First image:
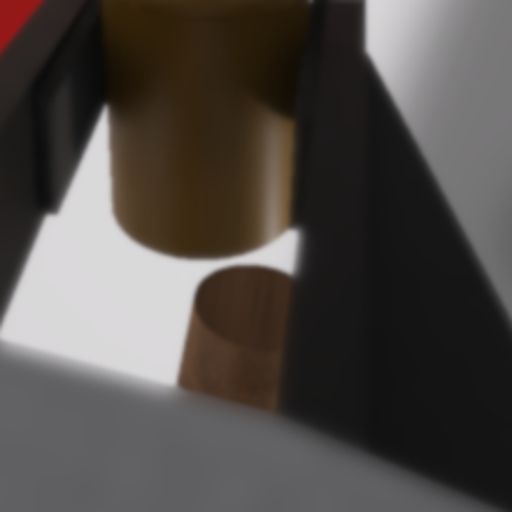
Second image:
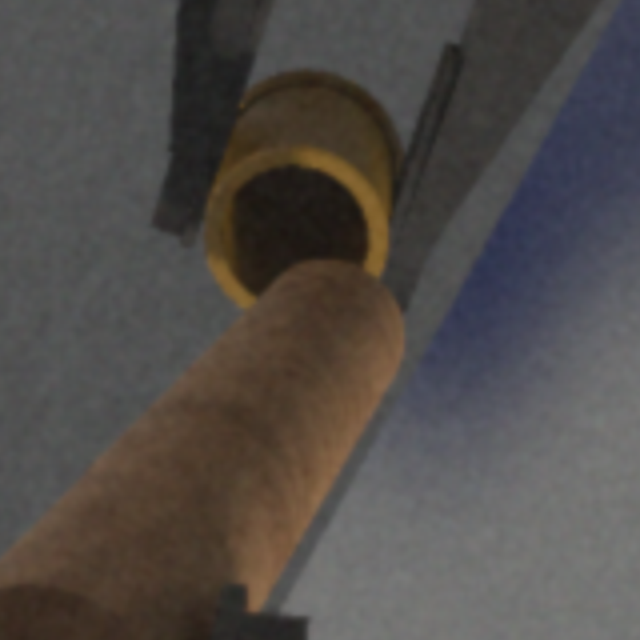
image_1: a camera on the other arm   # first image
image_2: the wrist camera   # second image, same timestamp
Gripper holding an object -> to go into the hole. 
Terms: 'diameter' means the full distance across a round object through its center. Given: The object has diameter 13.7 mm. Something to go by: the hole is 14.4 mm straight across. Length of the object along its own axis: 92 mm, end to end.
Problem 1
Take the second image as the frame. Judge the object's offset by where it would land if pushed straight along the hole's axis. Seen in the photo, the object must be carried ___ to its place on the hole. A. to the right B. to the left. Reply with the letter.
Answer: B

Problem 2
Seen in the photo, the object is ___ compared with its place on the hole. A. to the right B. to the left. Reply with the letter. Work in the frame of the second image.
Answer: A

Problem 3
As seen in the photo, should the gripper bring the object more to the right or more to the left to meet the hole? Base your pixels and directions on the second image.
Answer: It should bring it more to the left.

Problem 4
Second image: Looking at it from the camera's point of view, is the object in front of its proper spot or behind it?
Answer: behind

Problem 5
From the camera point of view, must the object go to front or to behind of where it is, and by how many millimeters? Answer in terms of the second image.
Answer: To front, 3.8 mm

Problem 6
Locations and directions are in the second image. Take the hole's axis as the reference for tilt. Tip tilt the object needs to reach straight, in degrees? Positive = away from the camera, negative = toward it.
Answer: -6°

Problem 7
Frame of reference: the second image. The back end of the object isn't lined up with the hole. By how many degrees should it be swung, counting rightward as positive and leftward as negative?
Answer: +8°
